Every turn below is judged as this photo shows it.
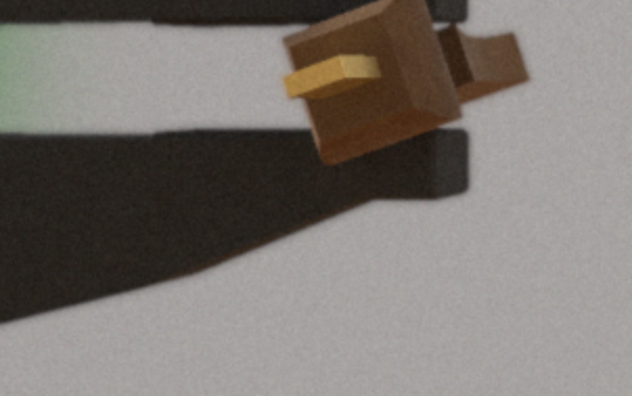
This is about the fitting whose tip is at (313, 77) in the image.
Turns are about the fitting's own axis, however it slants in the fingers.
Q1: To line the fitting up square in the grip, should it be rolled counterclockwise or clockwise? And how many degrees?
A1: Clockwise, 19 degrees
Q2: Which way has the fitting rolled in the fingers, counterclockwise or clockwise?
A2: Counterclockwise
